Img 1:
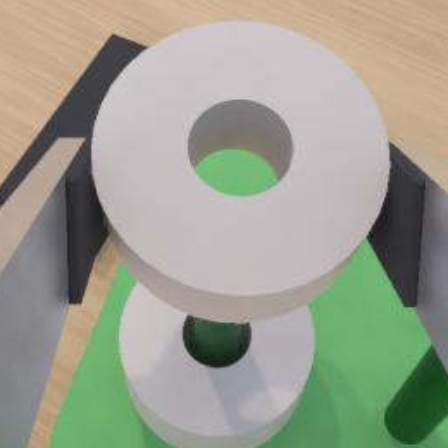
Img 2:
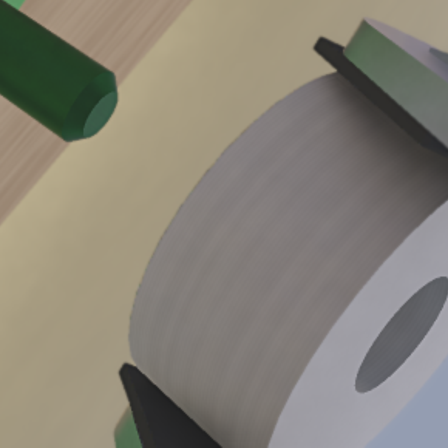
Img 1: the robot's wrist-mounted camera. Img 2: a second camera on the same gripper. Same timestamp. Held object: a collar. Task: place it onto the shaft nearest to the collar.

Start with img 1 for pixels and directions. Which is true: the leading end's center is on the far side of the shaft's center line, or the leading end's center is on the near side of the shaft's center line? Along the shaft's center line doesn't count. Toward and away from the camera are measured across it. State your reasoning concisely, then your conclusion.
Img 1: leading end at (233, 191), shaft at (222, 267)
Img 2: leading end at (260, 227), shaft at (100, 115)
Let g be the gap along the axis, d the offset away from img 1's camera, and s the offset to the right in img 1
s ≈ 0.9 mm
In img 1 it looks 13.7 mm out along the axis: 0.41 g + 0.91 d - 0.01 s = 13.7
In img 2 it looks 24.3 mm out along the axis: 0.94 g + 0.34 d + 0.06 s = 24.3
Solving: g = 24.3 mm, d = 4.1 mm
=> Far side
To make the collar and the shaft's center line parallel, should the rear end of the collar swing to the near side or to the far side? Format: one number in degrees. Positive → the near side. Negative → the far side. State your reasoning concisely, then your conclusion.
Leading end at (233, 191)
20 mm back along its center line: (240, 148)
If it were straight, that would be at (239, 130)
The difference has a component of 16.9 px to the near side
At about 5.15 px/mm, that's 16.9 / 5.15 = 3.3 mm
Its rear end leans asin(3.3 / 20) = 9° that way, so its leading end points to the far side
=> -9
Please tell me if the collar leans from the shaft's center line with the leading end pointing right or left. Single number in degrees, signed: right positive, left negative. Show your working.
Leading end at (233, 191)
20 mm back along its center line: (240, 148)
If it were straight, that would be at (239, 130)
The difference has a component of 2.1 px right
At about 6.22 px/mm, that's 2.1 / 6.22 = 0.3 mm
Its rear end leans asin(0.3 / 20) = 1° that way, so its leading end points left
=> -1
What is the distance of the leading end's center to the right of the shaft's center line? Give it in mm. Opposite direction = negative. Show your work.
Leading end at (233, 191), shaft at (222, 267)
Gap along the axis ≈ 24.4 mm
Pushed straight on, it lands at (228, 250)
Its miss has a component of 4.6 px right
Scale that way ≈ 4.87 px/mm
Offset = 4.6 / 4.87 = 0.9 mm
=> +0.9
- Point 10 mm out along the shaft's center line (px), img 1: (224, 245)
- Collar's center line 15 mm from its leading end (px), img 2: (361, 303)
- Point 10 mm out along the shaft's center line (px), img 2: (161, 156)
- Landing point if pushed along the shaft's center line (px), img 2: (108, 122)
